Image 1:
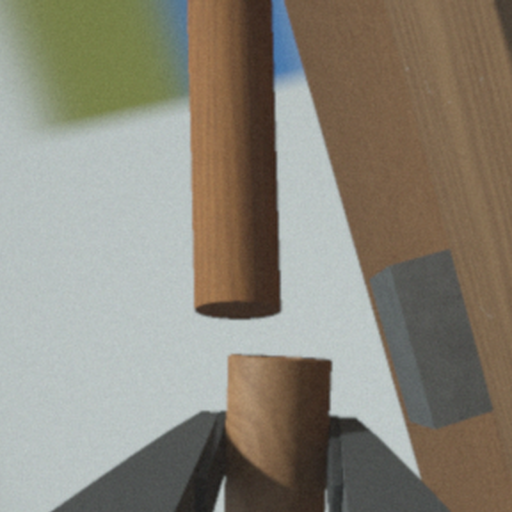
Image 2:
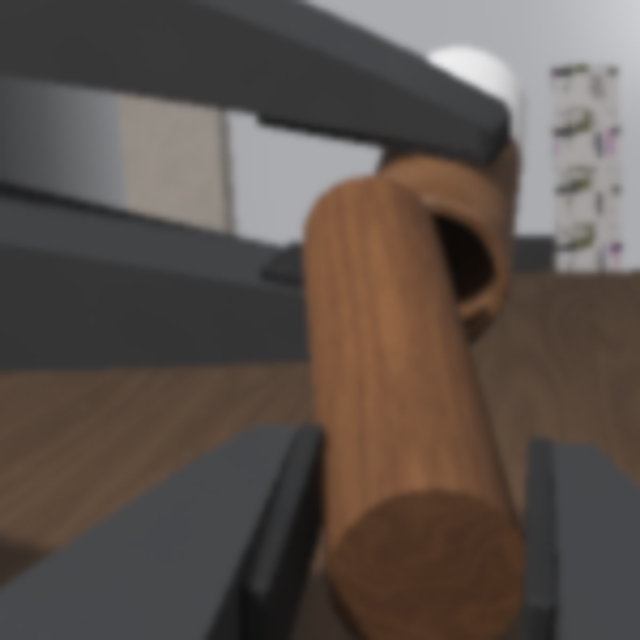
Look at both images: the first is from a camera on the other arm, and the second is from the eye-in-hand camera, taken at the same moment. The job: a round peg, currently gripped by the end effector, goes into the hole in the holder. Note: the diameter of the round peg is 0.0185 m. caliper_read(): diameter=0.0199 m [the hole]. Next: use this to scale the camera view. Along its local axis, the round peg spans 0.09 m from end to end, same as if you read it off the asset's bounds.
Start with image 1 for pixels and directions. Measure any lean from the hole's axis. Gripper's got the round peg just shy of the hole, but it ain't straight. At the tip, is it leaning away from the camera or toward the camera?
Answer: Toward
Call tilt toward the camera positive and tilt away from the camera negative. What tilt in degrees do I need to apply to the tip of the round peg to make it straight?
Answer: -10.4°
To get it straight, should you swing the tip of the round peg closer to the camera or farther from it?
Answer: farther
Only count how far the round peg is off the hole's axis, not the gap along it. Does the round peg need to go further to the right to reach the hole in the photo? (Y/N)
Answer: Y
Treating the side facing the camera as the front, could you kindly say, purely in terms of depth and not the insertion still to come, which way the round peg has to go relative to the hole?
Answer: Toward the back
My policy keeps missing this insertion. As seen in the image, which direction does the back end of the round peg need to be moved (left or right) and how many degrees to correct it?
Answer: Right, 3.4 degrees
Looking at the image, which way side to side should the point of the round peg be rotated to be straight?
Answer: Left
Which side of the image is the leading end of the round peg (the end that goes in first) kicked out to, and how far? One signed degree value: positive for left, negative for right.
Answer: -3.4°
